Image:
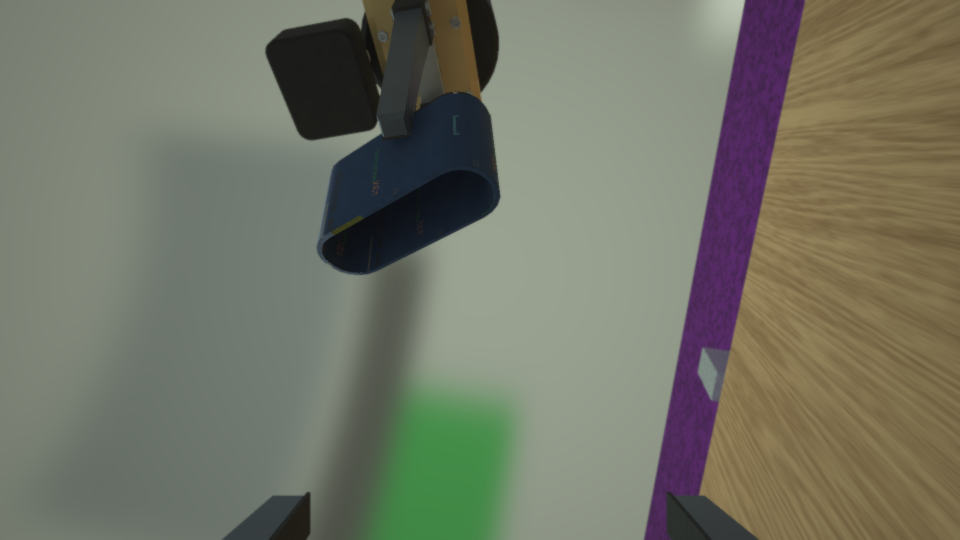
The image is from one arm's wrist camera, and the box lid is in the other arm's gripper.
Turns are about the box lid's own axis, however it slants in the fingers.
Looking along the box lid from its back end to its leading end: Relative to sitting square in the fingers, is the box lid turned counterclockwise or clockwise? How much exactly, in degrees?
25 deg clockwise
